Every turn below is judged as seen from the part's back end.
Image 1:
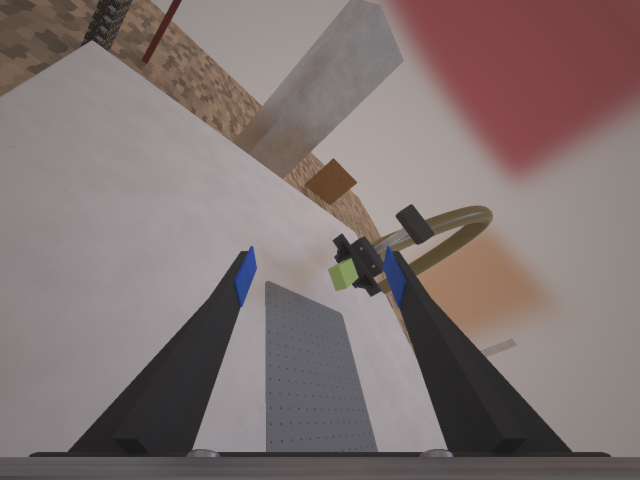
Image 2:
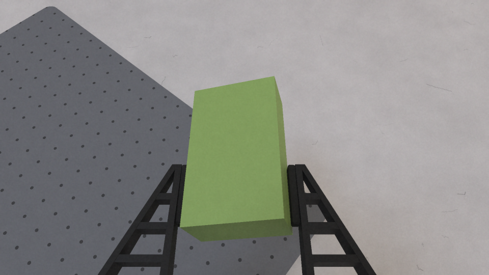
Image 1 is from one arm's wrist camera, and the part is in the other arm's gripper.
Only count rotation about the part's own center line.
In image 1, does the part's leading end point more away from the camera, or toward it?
toward

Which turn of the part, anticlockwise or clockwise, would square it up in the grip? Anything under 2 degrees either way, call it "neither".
clockwise
